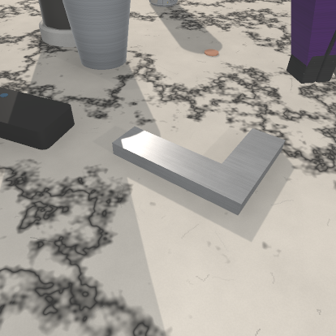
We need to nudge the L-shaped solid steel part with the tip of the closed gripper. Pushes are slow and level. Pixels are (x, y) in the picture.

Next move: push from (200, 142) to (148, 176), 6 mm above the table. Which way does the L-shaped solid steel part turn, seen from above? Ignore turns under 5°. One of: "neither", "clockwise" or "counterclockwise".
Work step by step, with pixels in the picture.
In the picture, it goes mostly left.
The center of mass is at (205, 162).
The push's line passes above the center of mass.
Pushing left, above the center of mass, turns it counterclockwise.
Answer: counterclockwise
